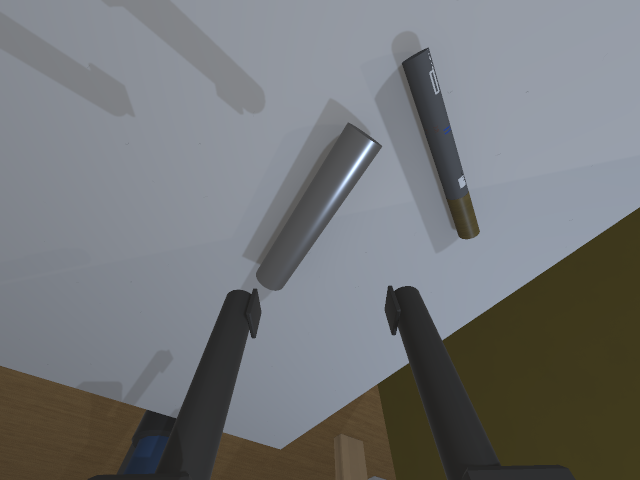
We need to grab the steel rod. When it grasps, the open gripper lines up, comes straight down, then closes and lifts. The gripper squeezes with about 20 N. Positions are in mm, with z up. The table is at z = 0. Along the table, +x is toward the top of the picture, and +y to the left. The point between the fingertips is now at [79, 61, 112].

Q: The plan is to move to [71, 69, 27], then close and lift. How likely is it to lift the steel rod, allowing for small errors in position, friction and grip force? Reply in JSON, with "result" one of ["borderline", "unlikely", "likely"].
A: {"result": "unlikely"}

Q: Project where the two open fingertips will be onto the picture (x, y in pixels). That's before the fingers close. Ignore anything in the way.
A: [270, 226] and [347, 224]

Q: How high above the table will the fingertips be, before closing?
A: 27 mm

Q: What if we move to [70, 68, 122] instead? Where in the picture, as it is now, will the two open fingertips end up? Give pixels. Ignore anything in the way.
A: [240, 333] and [371, 330]

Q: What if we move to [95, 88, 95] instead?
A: [204, 251] and [325, 249]

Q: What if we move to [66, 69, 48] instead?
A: [265, 247] and [349, 246]

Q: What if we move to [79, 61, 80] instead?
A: [269, 259] and [373, 257]

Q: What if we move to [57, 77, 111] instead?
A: [232, 332] and [346, 329]

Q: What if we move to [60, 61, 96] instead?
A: [269, 305] and [374, 303]

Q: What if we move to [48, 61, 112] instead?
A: [266, 345] and [378, 342]

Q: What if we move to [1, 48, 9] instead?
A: [303, 283] and [364, 281]
